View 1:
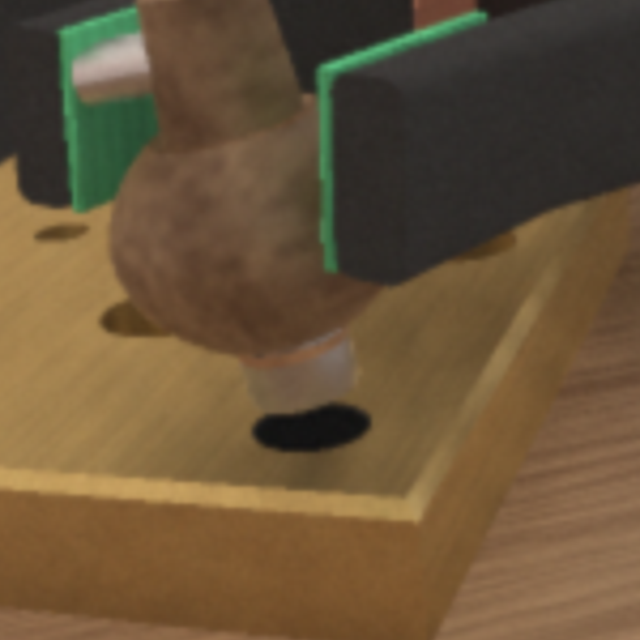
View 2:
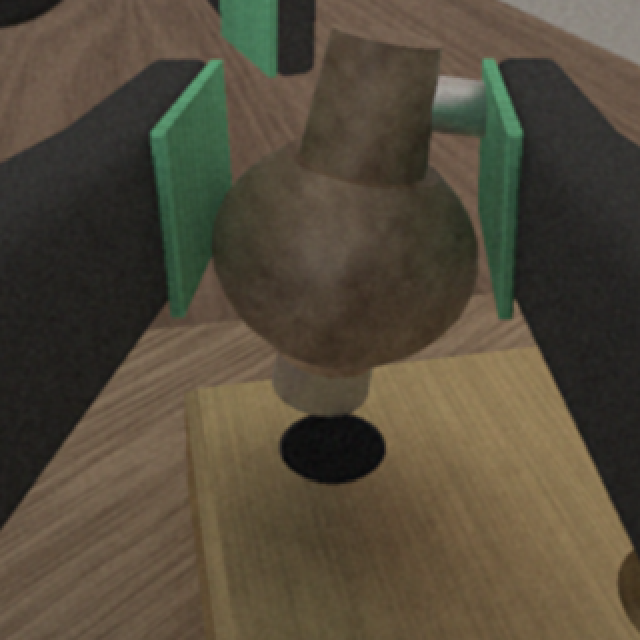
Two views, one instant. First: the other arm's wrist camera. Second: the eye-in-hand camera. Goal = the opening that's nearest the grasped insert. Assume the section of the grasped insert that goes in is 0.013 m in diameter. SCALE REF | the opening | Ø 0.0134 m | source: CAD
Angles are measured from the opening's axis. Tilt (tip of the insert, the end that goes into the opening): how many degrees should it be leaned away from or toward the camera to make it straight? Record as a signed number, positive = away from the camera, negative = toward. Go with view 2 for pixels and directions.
5°
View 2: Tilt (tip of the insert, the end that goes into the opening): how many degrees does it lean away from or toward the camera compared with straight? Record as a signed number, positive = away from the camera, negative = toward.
-5°
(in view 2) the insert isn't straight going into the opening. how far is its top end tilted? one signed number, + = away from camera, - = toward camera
+5°
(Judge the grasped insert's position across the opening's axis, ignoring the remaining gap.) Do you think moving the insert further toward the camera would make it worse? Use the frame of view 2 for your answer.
No
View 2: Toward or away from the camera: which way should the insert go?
Toward the camera
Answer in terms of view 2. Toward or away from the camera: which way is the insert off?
Away from the camera
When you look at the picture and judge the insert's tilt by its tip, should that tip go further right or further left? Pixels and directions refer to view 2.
The tip should go further right.
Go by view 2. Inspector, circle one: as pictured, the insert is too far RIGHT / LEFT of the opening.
Left
